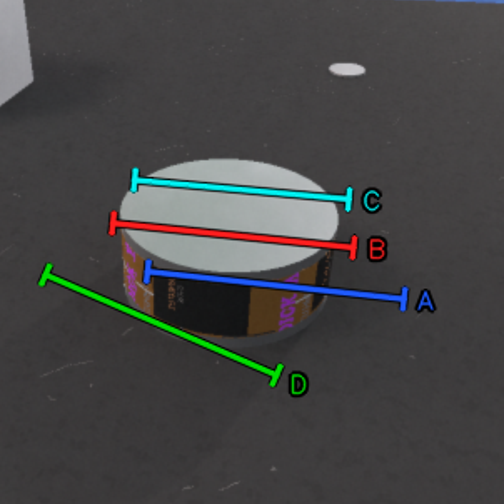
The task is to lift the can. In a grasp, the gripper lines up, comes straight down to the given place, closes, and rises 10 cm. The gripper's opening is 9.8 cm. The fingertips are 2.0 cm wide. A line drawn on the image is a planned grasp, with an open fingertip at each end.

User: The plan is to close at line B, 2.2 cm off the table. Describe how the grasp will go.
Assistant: It's held firmly, and lifts cleanly.
